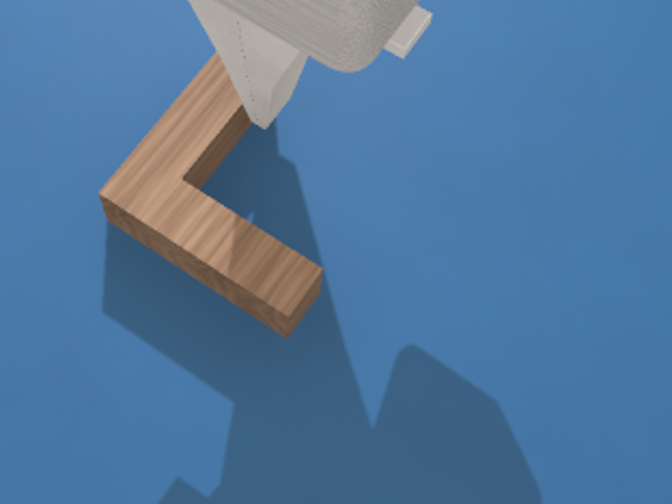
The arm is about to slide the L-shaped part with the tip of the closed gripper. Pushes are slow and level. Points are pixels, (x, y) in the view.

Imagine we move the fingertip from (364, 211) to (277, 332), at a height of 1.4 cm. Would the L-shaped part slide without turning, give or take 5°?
No
